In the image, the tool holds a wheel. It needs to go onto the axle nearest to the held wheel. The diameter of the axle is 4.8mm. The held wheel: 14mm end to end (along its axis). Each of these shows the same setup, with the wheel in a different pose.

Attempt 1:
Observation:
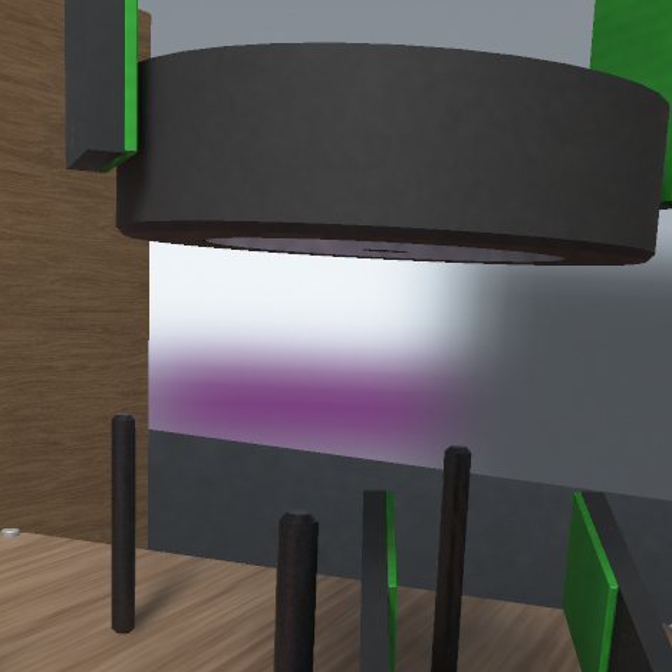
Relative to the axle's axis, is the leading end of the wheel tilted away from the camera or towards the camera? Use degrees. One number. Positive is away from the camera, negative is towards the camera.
0
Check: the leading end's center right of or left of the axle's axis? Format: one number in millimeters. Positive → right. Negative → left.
+8.3
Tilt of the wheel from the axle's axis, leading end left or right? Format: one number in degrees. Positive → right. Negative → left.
0

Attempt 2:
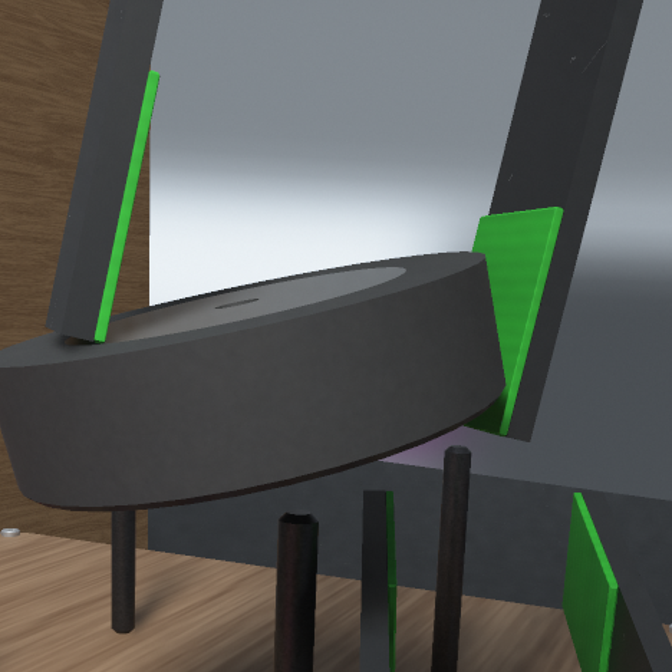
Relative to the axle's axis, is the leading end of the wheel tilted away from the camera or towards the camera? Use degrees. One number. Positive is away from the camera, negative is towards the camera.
+5
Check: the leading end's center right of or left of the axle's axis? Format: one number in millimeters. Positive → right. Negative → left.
-4.1
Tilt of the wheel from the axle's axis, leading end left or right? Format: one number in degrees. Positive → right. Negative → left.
+14

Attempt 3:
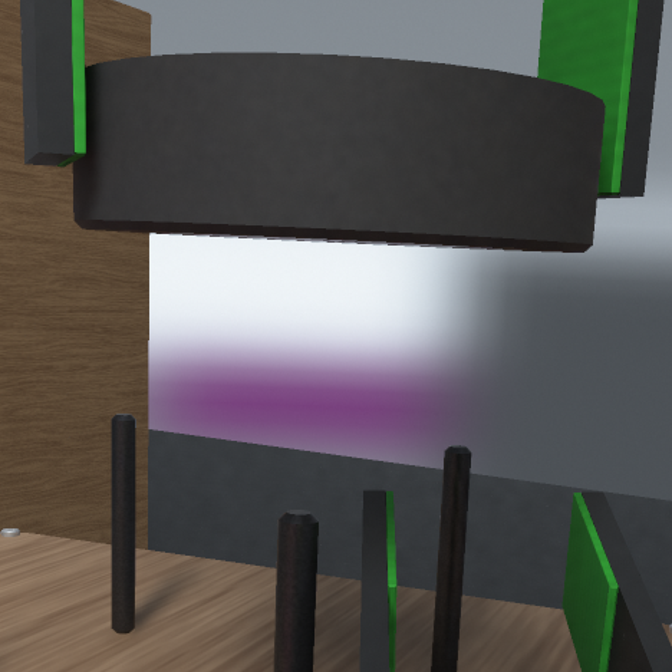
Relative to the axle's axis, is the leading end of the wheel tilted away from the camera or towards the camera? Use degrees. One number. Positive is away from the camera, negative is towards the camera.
+2
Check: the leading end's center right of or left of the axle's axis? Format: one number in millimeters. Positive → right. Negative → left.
+2.9
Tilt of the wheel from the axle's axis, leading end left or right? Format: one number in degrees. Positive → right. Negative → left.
0

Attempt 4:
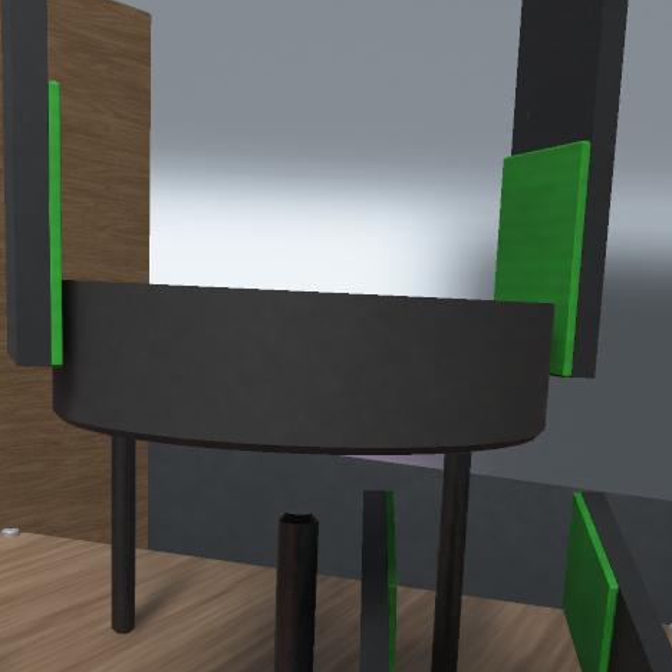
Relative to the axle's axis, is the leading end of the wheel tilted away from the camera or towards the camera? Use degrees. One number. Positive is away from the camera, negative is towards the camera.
0
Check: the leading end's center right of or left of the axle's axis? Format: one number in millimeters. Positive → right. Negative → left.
0.0
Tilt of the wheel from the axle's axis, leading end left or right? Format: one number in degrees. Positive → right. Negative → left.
0

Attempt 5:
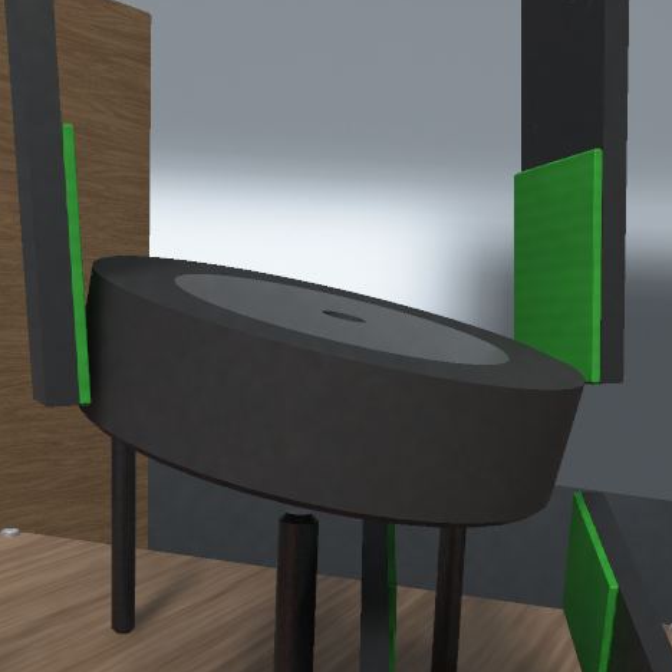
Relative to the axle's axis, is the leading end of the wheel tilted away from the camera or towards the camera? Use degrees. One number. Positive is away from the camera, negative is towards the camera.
+7
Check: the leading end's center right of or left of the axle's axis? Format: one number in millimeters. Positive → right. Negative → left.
+1.7
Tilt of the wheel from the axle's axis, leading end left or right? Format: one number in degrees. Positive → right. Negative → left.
-10
